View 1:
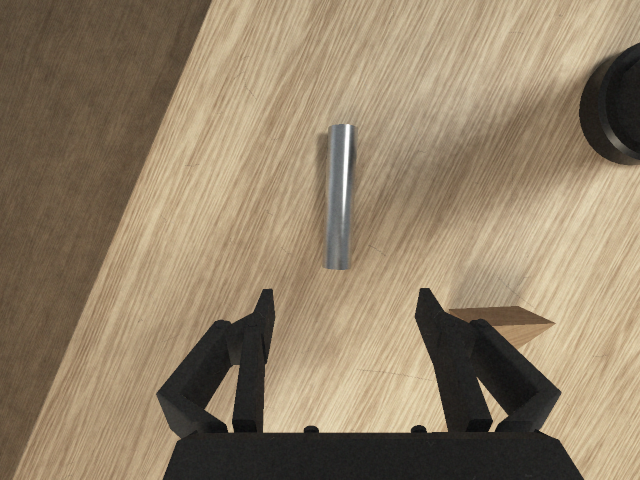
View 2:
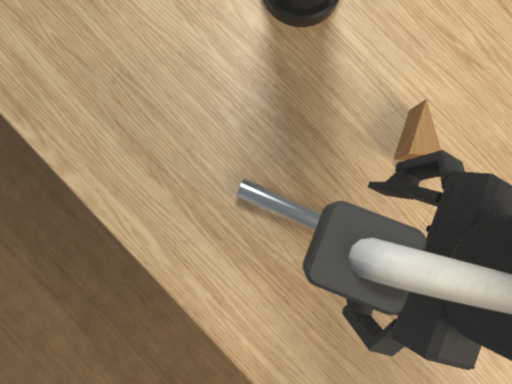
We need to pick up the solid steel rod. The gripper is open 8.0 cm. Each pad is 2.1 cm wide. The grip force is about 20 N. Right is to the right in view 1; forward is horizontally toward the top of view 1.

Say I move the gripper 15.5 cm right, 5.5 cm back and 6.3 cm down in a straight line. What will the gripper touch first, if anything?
The triangular block
